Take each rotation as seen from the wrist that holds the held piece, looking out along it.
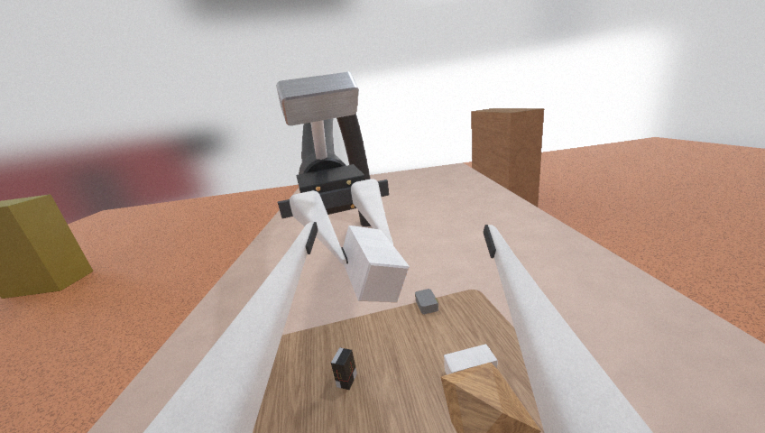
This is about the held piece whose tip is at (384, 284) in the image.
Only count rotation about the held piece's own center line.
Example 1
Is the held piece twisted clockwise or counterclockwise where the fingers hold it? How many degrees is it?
23° counterclockwise
